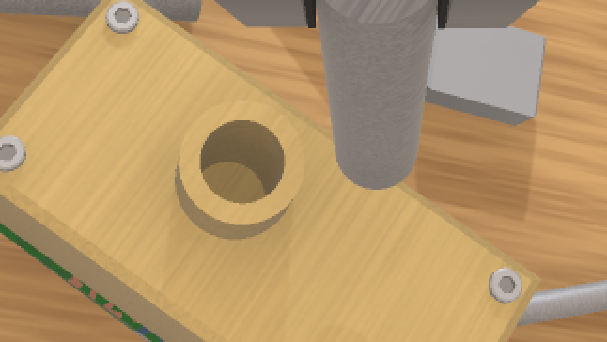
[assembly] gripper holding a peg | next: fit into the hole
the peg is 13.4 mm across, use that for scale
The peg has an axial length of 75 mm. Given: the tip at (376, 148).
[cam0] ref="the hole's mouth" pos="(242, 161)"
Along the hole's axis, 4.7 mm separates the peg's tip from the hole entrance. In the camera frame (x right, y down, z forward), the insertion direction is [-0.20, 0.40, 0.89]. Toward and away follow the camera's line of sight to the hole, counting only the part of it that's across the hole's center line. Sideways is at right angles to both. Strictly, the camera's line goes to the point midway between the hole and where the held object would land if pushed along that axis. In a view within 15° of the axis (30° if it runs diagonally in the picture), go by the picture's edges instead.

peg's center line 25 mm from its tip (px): (376, 104)
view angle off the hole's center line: 15°
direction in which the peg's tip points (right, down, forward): [0.00, 0.40, 0.92]
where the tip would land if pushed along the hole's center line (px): (370, 155)
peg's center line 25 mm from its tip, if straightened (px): (411, 104)
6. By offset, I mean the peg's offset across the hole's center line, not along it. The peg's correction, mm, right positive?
-17.4 mm
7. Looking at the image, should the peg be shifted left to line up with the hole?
Yes
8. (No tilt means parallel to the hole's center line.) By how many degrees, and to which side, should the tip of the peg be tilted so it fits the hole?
10° to the left
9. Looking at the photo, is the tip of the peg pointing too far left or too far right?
It's pointing too far right.
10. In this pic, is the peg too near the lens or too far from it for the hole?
Too far
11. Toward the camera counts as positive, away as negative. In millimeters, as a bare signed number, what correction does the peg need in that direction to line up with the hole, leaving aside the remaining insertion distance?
11.9
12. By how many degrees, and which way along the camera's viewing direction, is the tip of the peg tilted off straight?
6° away from the camera
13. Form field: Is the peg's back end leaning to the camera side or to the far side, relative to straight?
The back end leans 6° to the camera side.
